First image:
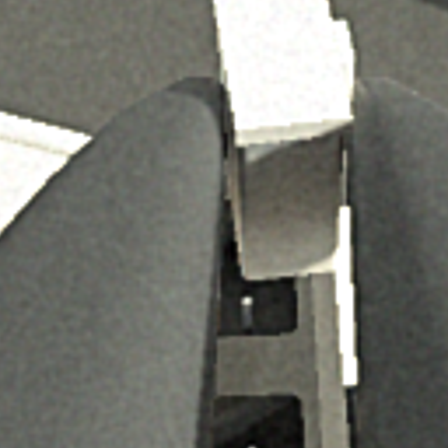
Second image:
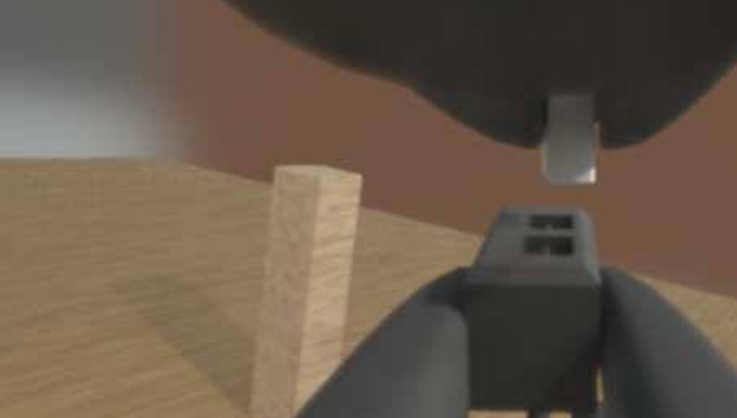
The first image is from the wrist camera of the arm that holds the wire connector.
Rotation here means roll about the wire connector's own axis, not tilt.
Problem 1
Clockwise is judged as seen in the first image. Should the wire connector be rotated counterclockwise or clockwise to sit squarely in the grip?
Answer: clockwise
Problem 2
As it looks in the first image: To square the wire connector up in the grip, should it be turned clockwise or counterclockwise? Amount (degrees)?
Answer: 8° clockwise
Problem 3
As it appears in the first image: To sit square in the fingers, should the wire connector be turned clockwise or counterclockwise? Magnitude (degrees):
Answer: 8° clockwise
